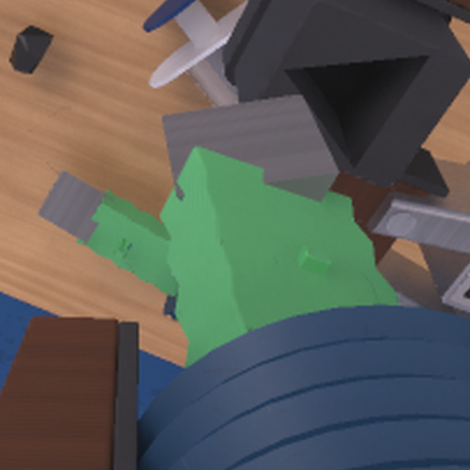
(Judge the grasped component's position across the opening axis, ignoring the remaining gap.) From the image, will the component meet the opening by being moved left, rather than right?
No

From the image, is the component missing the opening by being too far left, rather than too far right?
Yes

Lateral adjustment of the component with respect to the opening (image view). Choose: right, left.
Right

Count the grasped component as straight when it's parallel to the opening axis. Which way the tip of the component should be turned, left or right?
It should be turned to the right.

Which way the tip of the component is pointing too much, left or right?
It points too much to the left.

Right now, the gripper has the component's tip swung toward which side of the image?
Left
